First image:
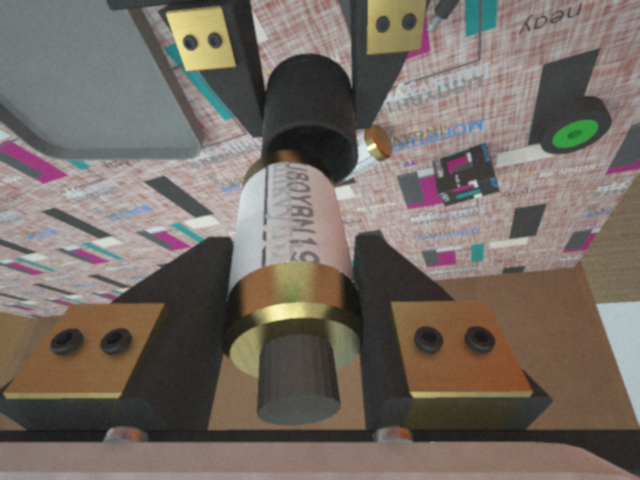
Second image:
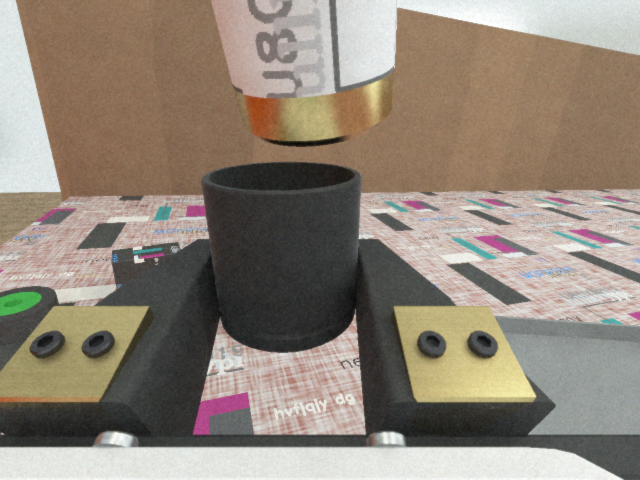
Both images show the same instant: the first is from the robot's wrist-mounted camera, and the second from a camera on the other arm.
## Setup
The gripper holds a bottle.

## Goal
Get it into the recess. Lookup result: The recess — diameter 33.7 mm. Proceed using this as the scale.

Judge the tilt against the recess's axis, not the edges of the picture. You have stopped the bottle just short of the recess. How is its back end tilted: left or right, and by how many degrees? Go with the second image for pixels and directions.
Left, 7°
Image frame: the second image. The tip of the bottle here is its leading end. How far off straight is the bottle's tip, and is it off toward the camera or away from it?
17°, away from the camera
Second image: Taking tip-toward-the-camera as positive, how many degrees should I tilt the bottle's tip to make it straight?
17 degrees
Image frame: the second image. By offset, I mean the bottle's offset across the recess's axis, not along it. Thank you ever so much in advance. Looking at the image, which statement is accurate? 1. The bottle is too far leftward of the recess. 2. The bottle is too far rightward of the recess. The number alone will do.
2
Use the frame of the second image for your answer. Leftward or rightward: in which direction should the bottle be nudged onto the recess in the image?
Leftward
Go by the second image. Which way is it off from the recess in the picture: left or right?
Right
